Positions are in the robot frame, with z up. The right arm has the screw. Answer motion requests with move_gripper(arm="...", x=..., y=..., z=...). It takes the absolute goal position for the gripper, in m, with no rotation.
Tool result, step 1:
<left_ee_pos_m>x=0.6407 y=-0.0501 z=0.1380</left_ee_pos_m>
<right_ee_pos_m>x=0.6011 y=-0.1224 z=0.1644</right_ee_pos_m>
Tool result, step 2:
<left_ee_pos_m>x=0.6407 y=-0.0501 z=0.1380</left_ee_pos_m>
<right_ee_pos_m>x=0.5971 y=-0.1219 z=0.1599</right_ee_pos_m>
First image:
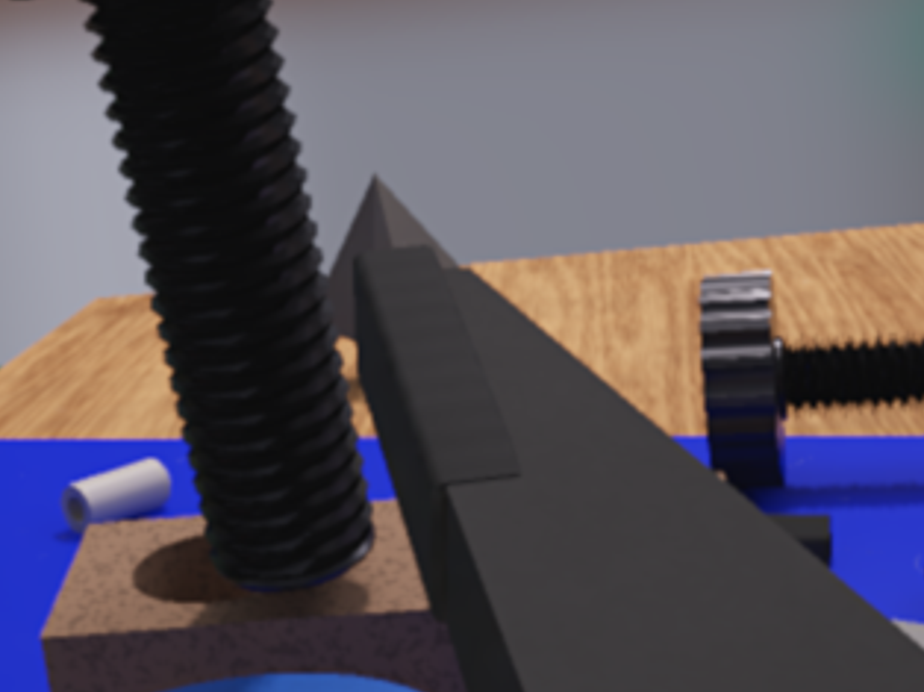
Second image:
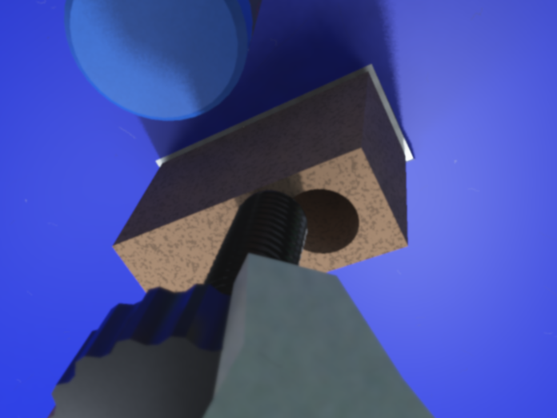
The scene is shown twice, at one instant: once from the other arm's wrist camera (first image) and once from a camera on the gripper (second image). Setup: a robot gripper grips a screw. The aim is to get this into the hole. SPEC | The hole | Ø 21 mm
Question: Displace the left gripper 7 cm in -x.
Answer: move_gripper(arm="left", x=0.5707, y=-0.0501, z=0.1380)
